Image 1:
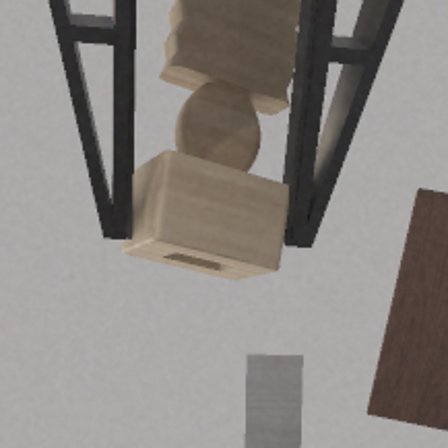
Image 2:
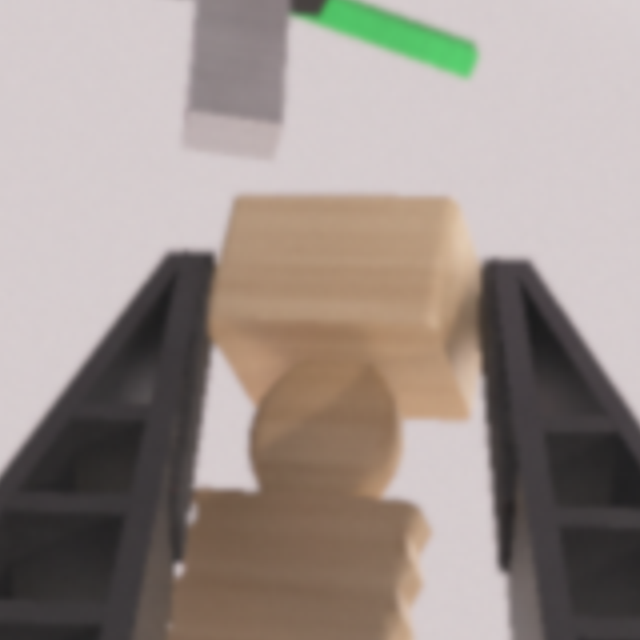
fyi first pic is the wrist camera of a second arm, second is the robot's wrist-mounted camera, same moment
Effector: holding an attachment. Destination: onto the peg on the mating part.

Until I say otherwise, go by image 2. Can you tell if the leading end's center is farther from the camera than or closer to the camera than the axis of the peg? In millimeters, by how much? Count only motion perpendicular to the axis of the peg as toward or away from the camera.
2.5 mm closer
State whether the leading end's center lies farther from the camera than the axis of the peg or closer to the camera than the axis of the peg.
Closer
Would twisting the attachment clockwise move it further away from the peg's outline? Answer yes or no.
No
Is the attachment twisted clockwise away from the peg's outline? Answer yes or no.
No
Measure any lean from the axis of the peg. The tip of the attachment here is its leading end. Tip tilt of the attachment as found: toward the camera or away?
As found, the tip is tilted 4° toward the camera.
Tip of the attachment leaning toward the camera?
Yes
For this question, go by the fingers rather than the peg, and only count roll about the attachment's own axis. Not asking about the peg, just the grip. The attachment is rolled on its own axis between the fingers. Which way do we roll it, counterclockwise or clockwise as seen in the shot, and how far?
Clockwise, 15°
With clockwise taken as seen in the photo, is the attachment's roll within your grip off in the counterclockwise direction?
Yes
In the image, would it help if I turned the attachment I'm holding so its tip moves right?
No
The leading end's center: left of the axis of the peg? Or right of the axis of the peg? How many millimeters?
10.8 mm right
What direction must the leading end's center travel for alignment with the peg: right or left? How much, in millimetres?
10.8 mm left
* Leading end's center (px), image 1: (198, 262)
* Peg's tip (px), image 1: (274, 354)
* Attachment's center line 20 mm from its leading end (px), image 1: (222, 109)
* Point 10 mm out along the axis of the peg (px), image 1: (276, 280)
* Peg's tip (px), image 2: (232, 137)
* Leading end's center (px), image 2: (364, 246)
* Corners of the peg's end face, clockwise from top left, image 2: (188, 111), (283, 125), (273, 161), (181, 148)
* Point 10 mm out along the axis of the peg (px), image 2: (224, 238)
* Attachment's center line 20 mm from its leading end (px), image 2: (317, 482)
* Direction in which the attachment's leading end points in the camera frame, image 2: [0.18, -0.86, 0.47]
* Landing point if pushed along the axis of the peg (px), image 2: (367, 124)
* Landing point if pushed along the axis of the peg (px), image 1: (197, 353)
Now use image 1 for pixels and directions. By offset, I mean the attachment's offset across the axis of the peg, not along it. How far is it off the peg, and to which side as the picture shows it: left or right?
10.5 mm to the left
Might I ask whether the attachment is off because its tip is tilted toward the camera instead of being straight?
Yes
